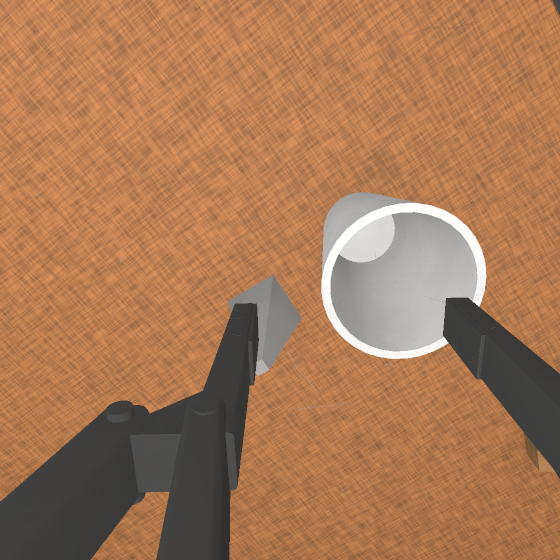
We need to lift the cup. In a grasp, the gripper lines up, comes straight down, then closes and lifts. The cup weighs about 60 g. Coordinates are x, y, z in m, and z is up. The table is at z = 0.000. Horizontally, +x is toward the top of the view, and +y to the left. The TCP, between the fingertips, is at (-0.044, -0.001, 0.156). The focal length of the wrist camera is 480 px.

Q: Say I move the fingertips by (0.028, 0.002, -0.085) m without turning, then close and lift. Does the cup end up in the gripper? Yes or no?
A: No
